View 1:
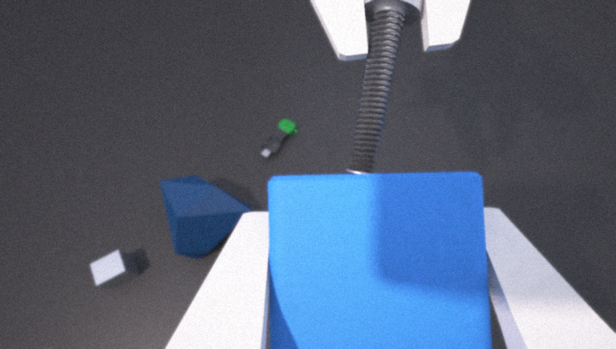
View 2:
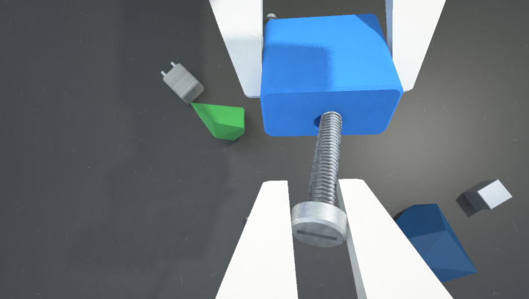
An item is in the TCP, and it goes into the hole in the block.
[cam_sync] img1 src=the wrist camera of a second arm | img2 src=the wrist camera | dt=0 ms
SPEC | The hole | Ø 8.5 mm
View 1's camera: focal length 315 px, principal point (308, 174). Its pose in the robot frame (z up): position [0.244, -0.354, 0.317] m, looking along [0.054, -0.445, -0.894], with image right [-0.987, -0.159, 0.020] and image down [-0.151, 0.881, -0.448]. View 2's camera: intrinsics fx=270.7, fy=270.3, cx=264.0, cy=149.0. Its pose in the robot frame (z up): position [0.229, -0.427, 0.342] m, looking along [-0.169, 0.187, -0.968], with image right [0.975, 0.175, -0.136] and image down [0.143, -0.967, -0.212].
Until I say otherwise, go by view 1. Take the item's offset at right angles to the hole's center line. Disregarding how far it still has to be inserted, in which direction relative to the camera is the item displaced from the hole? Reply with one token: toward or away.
toward
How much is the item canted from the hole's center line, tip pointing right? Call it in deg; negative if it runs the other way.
-12
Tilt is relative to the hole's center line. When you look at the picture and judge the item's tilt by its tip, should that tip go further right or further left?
The tip should go further right.
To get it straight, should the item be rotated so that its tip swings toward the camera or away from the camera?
Toward the camera
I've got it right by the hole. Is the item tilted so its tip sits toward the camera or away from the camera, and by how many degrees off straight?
Tip away from the camera, 6°
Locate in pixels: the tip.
(360, 174)
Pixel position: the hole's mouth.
(364, 178)
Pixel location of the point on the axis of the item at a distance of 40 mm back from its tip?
(388, 19)
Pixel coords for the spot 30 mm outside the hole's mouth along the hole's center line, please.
(361, 71)
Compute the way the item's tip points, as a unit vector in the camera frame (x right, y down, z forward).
[-0.17, 0.98, 0.07]
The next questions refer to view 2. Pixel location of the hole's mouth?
(325, 122)
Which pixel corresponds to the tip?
(331, 118)
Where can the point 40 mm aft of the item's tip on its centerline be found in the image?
(319, 212)
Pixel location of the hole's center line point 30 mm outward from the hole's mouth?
(333, 194)
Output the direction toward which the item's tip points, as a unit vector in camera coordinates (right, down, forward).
[0.24, -0.72, 0.65]
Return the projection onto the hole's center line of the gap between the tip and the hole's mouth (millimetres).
0.9 mm
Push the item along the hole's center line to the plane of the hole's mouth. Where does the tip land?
(331, 117)
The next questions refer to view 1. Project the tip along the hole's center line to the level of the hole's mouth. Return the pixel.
(360, 177)
